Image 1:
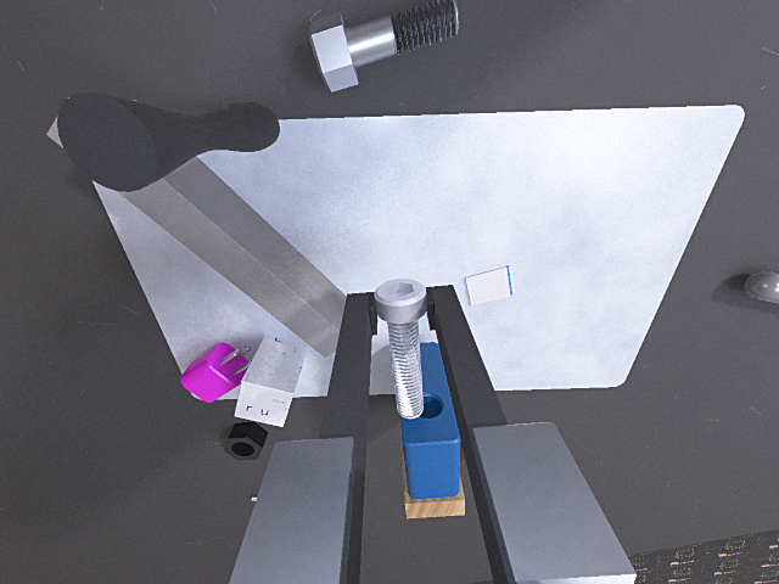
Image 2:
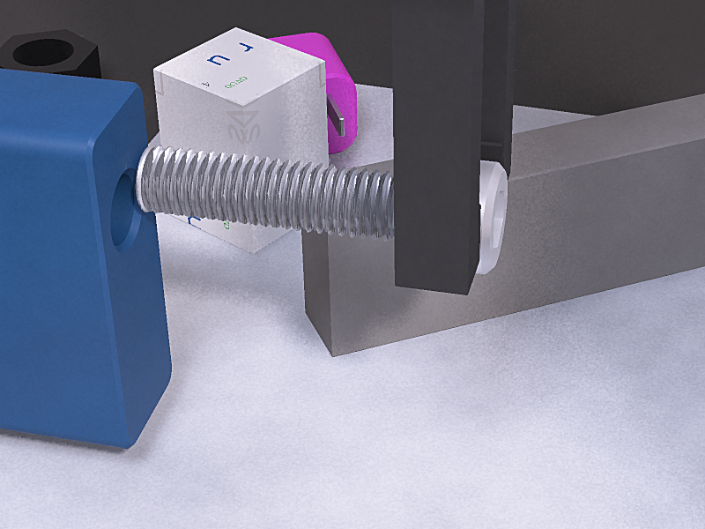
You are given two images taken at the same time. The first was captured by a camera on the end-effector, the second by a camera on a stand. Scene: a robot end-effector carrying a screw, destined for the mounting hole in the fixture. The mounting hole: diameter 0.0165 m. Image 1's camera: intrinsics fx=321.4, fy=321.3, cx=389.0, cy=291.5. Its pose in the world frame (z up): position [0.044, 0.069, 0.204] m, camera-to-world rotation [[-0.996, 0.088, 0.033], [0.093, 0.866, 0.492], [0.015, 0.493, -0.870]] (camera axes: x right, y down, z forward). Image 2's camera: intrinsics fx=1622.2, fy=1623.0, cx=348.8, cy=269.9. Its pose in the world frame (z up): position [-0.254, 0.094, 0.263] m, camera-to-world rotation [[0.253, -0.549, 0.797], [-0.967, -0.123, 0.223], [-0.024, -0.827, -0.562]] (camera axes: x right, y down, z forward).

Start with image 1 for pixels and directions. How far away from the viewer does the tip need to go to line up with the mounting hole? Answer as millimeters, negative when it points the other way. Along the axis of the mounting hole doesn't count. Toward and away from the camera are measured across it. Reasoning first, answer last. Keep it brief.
Image 1: tip at (410, 408), mounting hole at (427, 405)
Image 2: tip at (147, 177), mounting hole at (126, 210)
Let g be the gap along the axis, d the offset away from image 1's camera, and s the offset to the right in image 1
s ≈ -10.6 mm
In image 1 it looks -1.8 mm out along the axis: 0.65 g + 0.76 d + 0.03 s = -1.8
In image 2 it looks 3.7 mm out along the axis: 0.93 g + 0.19 d - 0.3 s = 3.7
Solving: g = 1.2 mm, d = -2.9 mm
Answer: 2.9
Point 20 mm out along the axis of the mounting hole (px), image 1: (426, 381)
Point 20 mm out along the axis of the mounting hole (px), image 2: (210, 220)
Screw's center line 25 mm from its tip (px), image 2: (250, 190)
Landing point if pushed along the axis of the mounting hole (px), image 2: (142, 177)
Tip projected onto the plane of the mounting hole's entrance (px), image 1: (410, 409)
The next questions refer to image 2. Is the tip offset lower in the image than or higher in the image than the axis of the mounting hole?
Higher
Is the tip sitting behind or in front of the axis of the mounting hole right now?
Behind
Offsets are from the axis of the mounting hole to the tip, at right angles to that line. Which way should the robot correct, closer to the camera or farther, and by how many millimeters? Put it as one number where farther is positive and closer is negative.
-7.6 mm
